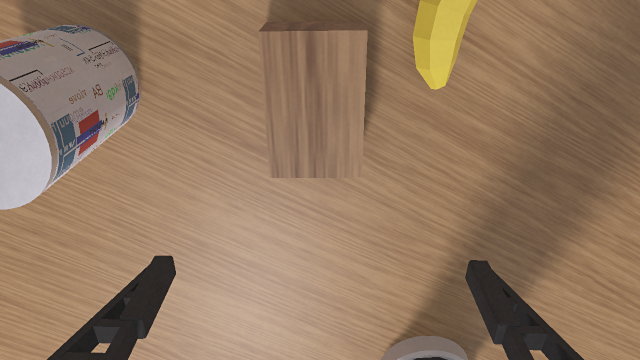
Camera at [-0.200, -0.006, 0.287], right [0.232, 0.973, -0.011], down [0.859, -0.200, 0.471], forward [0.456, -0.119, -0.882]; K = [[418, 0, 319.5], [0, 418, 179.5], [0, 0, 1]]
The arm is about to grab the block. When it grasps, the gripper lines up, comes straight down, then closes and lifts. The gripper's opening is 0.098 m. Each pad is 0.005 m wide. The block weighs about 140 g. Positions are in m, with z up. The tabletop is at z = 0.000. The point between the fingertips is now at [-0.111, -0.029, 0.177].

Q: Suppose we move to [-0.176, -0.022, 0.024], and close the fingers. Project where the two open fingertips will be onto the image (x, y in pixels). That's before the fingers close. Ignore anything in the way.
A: [224, 7] and [391, 10]

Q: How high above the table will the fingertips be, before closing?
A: 0.024 m

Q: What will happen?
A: The fingers miss it, and close on air.
